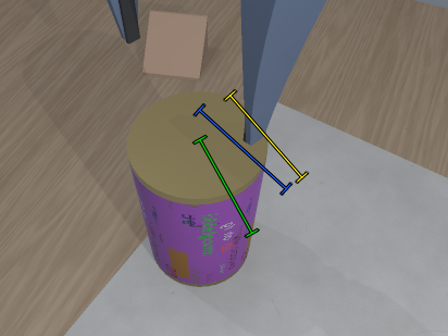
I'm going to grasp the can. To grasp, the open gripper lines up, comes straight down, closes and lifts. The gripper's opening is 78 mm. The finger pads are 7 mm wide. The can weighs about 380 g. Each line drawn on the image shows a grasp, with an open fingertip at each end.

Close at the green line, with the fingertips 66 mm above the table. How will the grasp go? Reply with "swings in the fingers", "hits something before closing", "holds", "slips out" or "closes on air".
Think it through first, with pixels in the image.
Open fingertips: (199, 139) and (251, 233)
Way in: clear.
The fingers overlap it by 44 mm from their tips.
Width at the pads: 68 mm
Once gripped, the pads press on it about 20° from head-on.
Weight: about 380 g
Center of mass: (199, 200), 16 mm horizontally from the middle of where it's gripped
The pads can hold that.
Answer: holds
